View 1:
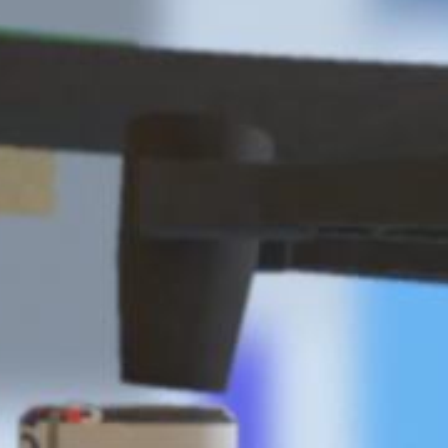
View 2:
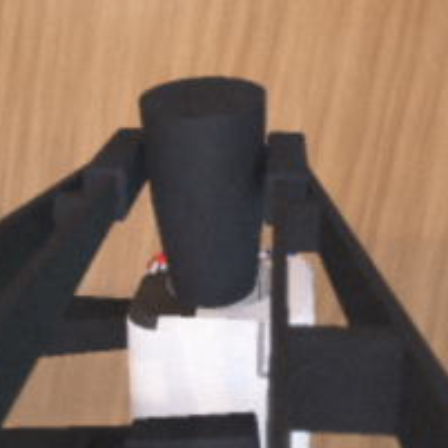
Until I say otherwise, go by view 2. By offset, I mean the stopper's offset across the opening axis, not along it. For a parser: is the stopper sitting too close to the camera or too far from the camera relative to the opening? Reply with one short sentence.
It is too close to the camera.
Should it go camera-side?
No.
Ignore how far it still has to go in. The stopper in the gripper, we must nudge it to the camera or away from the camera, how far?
Away from the camera, 5.6 mm.
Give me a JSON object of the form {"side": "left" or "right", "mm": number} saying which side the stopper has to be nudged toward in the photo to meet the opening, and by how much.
{"side": "right", "mm": 1.4}
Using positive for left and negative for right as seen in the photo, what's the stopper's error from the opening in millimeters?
+1.4 mm
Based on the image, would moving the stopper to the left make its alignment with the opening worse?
Yes
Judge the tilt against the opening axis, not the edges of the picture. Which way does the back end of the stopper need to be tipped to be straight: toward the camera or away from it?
The back end needs to be tipped away from the camera.
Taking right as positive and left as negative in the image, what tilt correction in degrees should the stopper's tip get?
-3°
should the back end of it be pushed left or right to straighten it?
right
